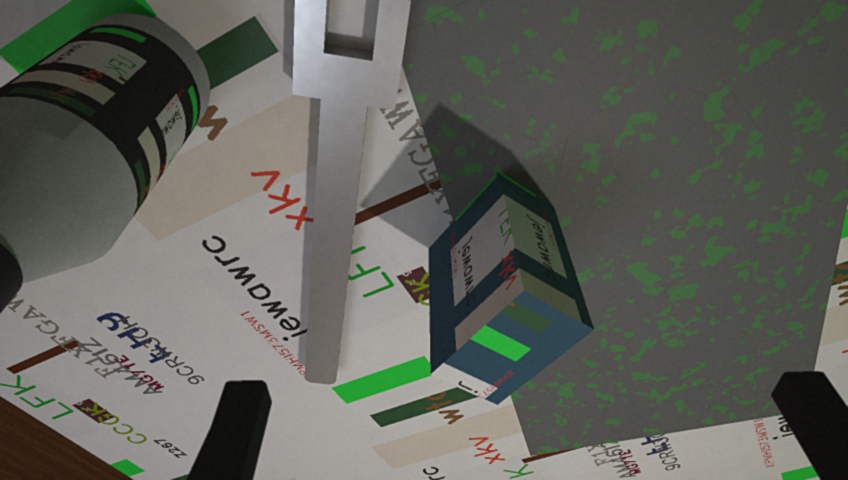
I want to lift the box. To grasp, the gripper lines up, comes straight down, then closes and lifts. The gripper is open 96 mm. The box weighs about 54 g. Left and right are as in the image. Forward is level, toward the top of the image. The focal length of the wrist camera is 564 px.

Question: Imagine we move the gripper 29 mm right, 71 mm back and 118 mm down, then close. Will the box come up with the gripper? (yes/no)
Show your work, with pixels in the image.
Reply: Open fingertips: (422, 268) and (644, 264)
Their height above the table: 65 mm
Way in: clear.
The fingers overlap it by 24 mm from their tips.
They meet a corner or a slope.
That's too steep for friction to hold.
Answer: no

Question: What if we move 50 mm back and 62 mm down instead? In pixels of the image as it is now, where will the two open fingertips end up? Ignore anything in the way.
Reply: (334, 329) and (624, 324)
